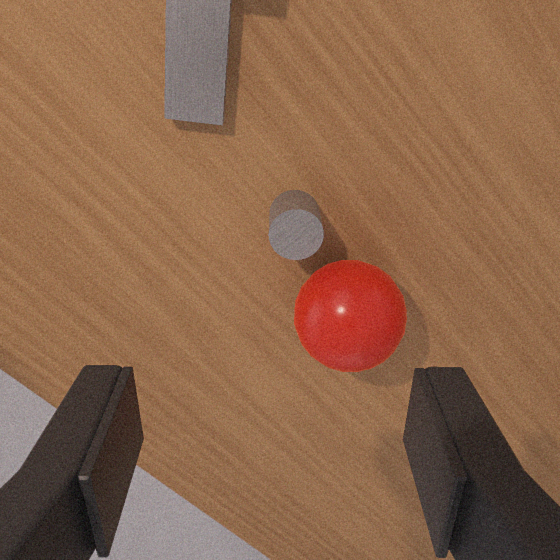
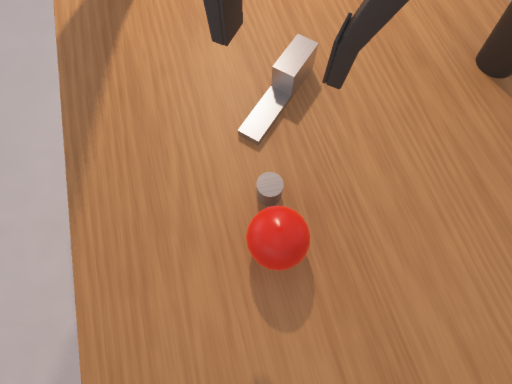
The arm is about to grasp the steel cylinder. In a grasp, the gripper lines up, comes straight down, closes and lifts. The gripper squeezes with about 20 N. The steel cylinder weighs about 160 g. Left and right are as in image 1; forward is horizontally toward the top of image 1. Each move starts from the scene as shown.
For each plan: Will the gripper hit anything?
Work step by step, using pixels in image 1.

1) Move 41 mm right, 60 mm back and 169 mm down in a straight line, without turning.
Path of the gripper's tip: (273, 403) to (346, 282)
Height above the table: 187 mm to 18 mm
After 154 mm, a finger hits the ball at (401, 310).
Answer: Yes

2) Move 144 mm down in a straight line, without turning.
Path of the gripper's tip: (273, 403) to (275, 199)
Height above the table: 187 mm to 43 mm
Nothing is in the way.
Answer: No

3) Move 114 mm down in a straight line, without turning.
Path of the gripper's tip: (273, 403) to (275, 223)
Height above the table: 187 mm to 72 mm
Nothing is in the way.
Answer: No
